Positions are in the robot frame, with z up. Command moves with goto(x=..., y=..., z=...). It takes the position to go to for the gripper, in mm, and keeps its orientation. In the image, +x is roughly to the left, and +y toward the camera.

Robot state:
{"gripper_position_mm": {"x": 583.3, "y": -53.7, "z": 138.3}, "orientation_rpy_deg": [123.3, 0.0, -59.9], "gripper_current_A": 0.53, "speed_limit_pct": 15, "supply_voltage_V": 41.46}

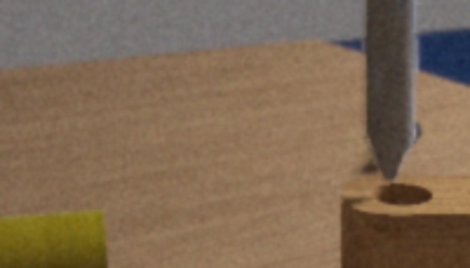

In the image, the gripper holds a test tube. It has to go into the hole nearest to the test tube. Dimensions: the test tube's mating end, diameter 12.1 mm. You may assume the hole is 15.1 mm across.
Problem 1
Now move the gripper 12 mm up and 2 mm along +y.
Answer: goto(x=583.3, y=-51.7, z=150.3)
